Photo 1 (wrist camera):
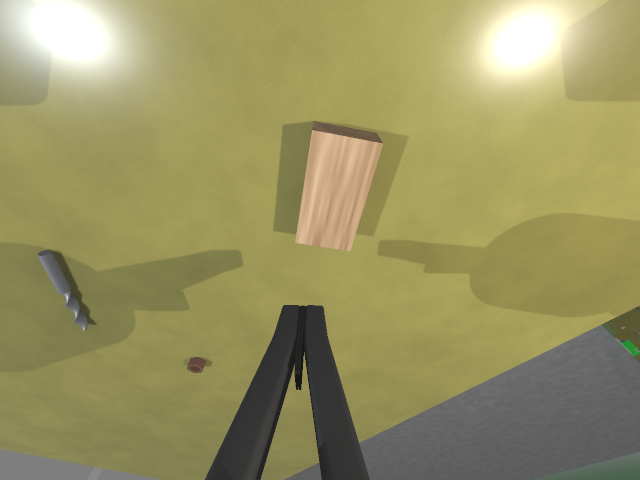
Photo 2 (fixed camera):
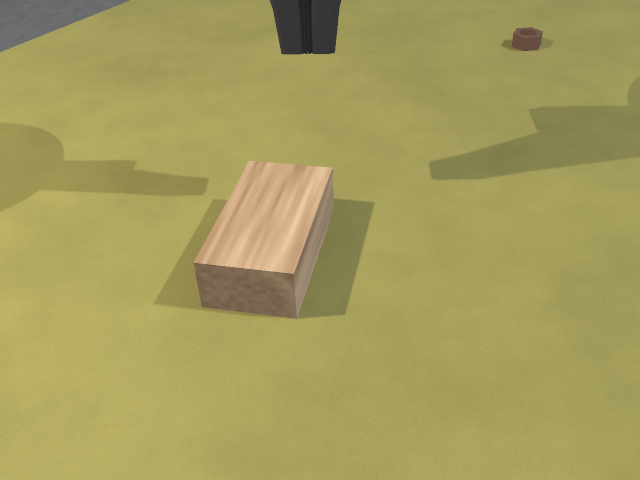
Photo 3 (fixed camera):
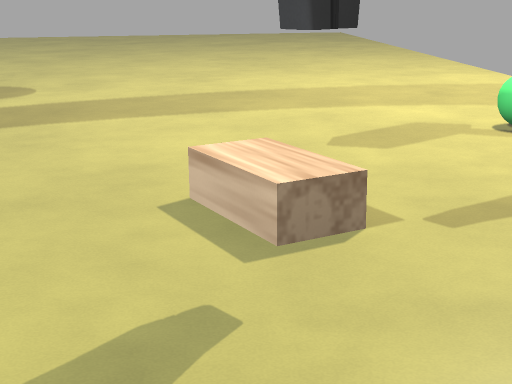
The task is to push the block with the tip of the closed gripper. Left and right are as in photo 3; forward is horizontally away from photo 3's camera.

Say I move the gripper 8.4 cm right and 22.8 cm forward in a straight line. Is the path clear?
Yes.
